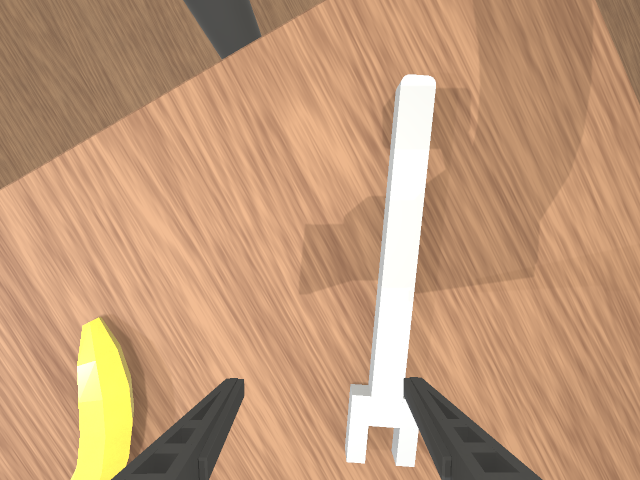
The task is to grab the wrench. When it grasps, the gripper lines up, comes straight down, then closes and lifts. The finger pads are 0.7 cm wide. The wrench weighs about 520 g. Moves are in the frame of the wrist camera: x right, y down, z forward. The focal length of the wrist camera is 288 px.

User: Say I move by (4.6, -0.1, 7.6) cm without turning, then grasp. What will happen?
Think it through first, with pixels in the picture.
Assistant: Open fingertips: (347, 324) and (440, 324)
Their height above the table: 0.7 cm
Way in: clear.
The fingers overlap it by 0.5 cm from their tips.
Width at the pads: 2.0 cm
Once gripped, the pads press on it about 5° from head-on.
Weight: about 520 g
Center of mass: (394, 297), 1.7 cm horizontally from the middle of where it's gripped
The pads can hold that.
Answer: It's held firmly, and lifts cleanly.
